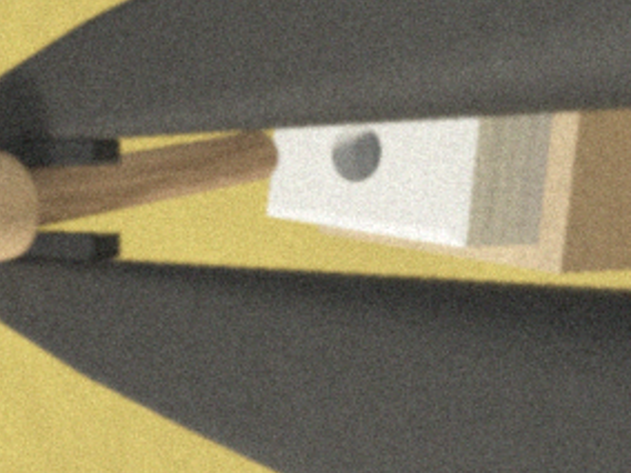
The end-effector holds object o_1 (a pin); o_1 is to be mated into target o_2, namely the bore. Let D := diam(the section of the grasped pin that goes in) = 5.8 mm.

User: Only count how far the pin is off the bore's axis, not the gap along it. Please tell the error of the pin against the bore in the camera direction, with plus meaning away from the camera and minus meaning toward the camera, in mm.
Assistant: +4 mm
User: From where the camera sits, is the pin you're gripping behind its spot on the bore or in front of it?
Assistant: Behind
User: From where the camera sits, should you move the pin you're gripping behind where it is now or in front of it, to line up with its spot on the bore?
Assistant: In front
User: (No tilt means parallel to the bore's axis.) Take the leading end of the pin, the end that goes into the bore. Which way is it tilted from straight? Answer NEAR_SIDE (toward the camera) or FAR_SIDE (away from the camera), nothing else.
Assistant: FAR_SIDE
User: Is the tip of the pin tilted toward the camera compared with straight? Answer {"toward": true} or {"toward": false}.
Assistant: {"toward": false}
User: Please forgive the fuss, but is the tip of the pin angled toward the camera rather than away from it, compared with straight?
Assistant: No
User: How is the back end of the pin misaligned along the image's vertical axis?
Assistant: Tilted down
